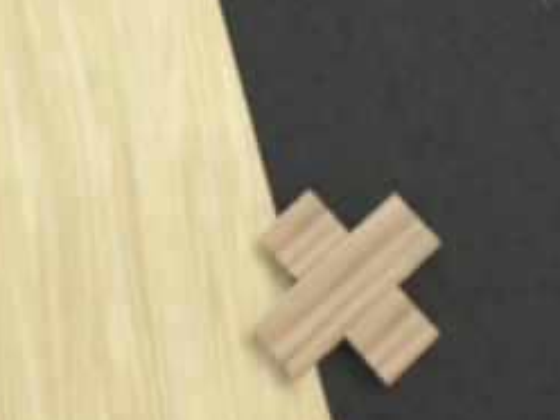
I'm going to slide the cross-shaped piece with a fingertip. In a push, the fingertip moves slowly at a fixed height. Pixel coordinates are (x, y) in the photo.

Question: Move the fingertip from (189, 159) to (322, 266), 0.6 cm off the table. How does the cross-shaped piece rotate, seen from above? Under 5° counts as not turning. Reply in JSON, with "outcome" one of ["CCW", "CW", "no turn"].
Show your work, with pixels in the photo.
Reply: In the photo, it goes mostly right.
The center of mass is at (348, 284).
The push's line passes through the center of mass.
Pushing right, through the center of mass, slides it with almost no turn.
Answer: {"outcome": "no turn"}
